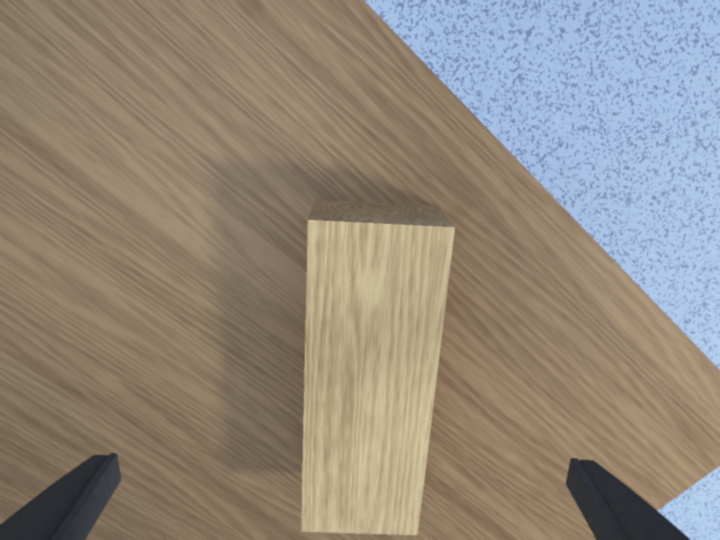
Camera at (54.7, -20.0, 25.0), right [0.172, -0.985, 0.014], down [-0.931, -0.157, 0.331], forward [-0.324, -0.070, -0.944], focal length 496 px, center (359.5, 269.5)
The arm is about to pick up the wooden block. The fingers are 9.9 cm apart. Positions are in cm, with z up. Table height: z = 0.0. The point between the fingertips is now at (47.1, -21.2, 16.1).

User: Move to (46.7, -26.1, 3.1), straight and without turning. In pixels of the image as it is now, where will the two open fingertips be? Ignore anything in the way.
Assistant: (346, 293) and (553, 297)

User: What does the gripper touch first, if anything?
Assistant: The wooden block

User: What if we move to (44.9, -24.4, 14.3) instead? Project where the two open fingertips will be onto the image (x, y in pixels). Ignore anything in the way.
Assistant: (268, 497) and (627, 500)

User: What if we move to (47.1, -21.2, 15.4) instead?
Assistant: (132, 446) and (556, 450)
